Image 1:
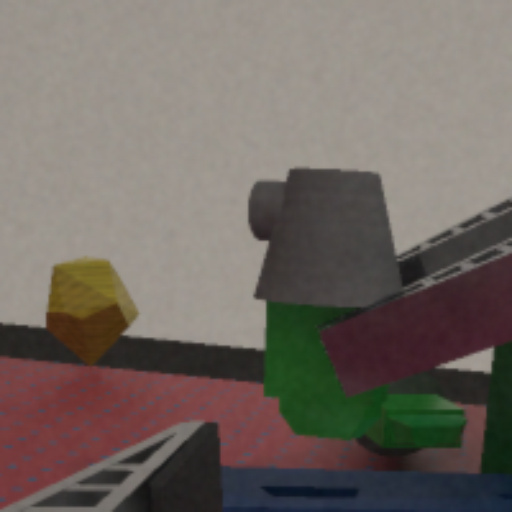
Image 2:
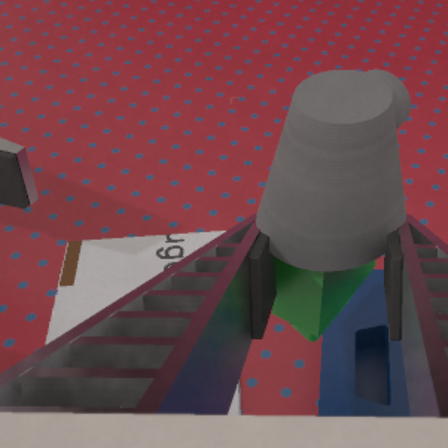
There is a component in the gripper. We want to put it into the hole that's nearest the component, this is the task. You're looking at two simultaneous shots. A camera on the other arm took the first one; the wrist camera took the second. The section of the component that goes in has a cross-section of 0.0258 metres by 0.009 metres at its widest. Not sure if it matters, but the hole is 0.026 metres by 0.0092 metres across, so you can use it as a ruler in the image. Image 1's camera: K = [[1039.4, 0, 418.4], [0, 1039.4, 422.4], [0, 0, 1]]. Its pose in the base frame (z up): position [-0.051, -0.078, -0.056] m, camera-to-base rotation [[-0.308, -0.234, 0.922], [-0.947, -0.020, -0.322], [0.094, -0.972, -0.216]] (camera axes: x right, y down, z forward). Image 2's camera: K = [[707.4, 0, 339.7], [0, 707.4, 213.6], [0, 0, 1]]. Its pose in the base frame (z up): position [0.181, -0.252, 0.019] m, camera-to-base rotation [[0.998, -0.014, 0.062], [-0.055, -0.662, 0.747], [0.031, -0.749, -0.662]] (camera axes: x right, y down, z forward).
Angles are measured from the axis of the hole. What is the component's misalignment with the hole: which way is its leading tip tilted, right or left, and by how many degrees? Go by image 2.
Left, 3 degrees
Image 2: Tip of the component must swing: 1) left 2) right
2
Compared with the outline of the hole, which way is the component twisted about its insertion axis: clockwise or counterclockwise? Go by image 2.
It's twisted clockwise.
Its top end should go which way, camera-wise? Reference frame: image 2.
Toward the camera.
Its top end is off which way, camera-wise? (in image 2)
Away from the camera.
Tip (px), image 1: [325, 435]
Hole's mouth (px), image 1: [312, 492]
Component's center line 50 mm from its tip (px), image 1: [332, 224]
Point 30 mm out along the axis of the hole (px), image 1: [320, 377]
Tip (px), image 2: [323, 315]
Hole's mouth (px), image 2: [372, 362]
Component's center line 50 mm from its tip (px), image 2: [338, 147]
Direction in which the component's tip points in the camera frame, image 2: [-0.08, 0.77, 0.64]
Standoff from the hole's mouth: 18.3 mm
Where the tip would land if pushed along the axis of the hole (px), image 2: [322, 360]
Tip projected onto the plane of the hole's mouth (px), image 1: [319, 507]
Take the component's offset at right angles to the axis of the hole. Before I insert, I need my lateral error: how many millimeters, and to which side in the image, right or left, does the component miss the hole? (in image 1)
2.2 mm, right
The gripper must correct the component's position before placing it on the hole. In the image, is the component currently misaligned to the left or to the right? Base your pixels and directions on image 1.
To the right
